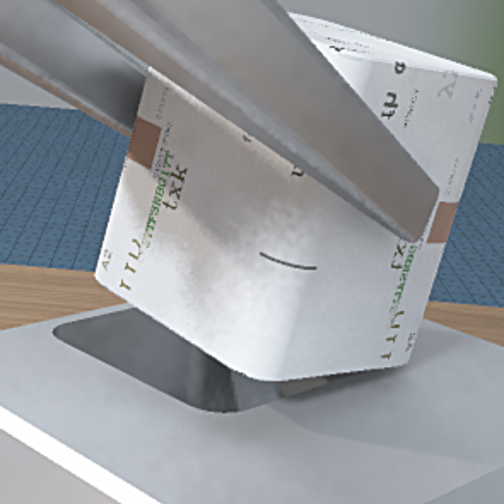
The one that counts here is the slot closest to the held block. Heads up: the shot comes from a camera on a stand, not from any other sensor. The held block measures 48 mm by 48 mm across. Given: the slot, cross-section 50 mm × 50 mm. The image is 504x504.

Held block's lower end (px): (250, 319)
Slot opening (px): (215, 345)
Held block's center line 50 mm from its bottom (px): (322, 72)
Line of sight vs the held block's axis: 72.2 deg
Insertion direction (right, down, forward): [-0.08, 0.98, 0.19]
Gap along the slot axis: 7 mm
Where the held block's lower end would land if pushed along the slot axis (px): (246, 353)
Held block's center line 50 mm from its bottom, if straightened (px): (275, 64)

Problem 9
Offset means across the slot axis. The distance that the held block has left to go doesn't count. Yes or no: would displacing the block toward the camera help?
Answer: No

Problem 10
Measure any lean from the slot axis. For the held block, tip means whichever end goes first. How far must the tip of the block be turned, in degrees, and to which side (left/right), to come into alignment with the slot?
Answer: 10.1 degrees, right

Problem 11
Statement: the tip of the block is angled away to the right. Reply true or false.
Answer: false
